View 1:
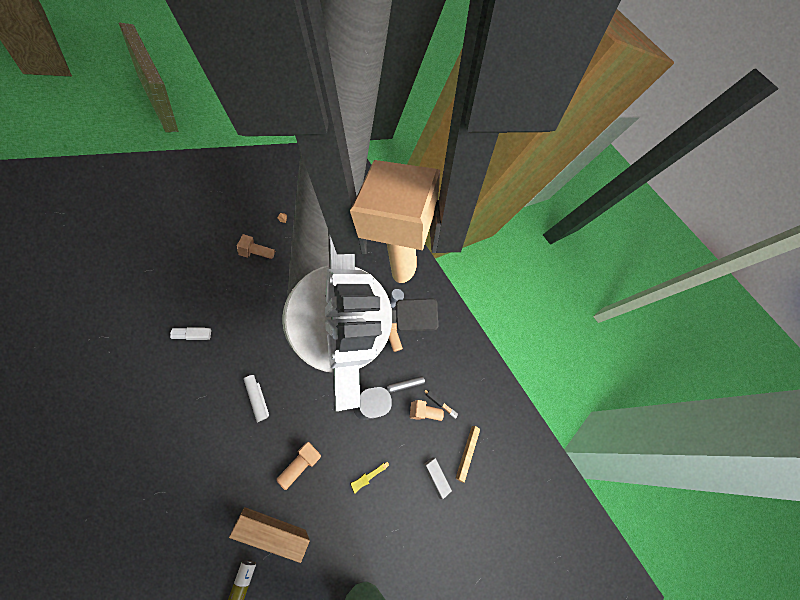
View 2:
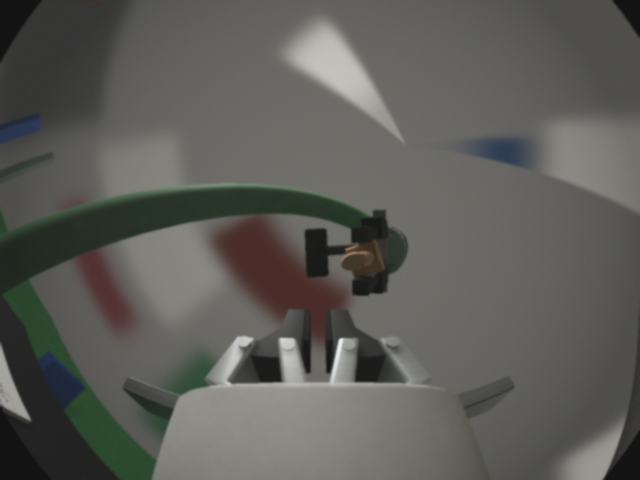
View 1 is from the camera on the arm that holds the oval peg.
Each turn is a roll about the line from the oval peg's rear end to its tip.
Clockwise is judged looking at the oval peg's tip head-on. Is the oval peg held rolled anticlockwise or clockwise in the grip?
Anticlockwise

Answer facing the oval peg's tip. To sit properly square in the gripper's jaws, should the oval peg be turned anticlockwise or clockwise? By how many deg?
17 degrees clockwise

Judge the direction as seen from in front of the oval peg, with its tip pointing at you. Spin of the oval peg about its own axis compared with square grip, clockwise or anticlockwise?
Anticlockwise

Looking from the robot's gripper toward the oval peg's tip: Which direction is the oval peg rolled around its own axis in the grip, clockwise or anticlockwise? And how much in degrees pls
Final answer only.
17 degrees clockwise
